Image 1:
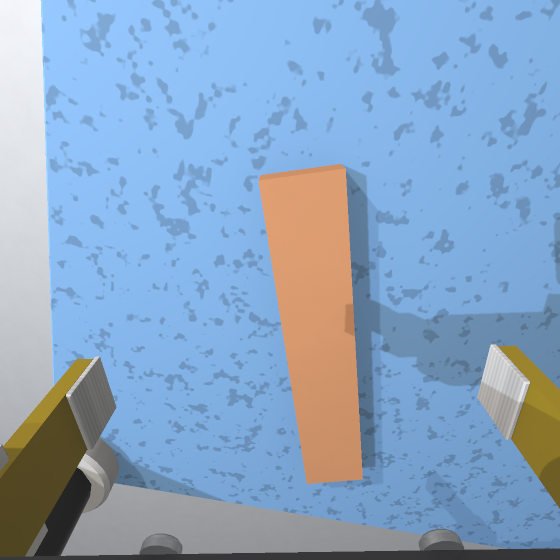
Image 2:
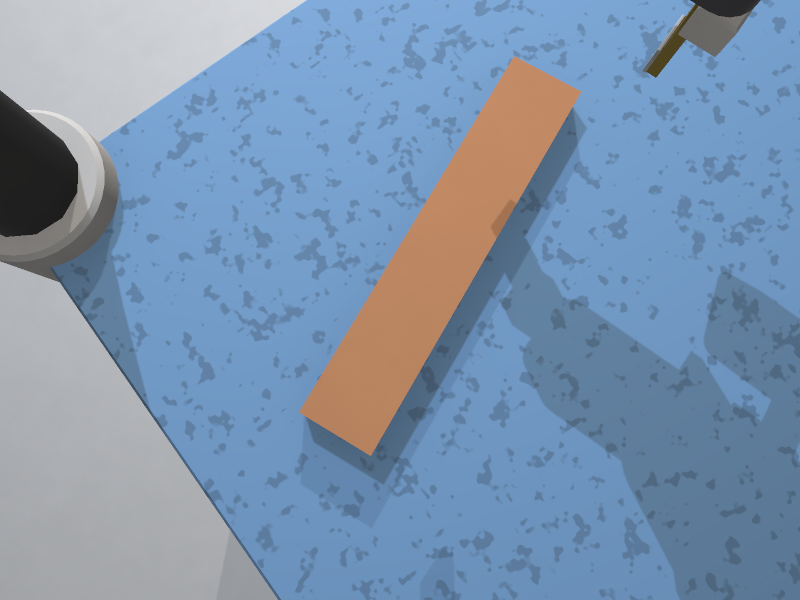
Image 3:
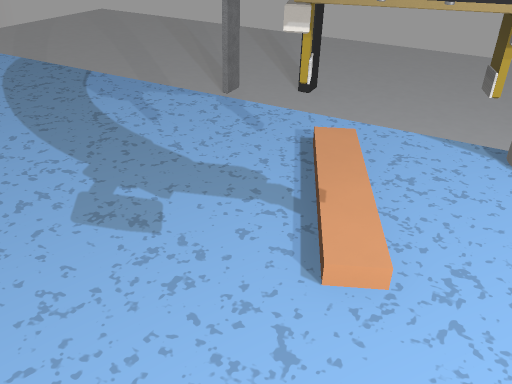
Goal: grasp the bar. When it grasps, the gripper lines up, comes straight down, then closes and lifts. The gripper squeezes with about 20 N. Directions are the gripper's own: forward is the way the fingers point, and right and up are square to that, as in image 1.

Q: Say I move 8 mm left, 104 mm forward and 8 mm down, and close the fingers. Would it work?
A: No

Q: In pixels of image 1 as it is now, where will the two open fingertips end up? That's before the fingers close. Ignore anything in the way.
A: (182, 264) and (366, 257)

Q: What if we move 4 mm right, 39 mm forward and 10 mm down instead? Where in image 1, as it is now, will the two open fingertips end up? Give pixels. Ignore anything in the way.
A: (172, 333) and (436, 324)

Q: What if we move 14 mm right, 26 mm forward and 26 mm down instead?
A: (196, 388) and (471, 380)

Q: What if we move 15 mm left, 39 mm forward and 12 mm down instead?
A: (123, 339) and (383, 330)

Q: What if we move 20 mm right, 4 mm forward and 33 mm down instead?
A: (202, 450) and (520, 443)
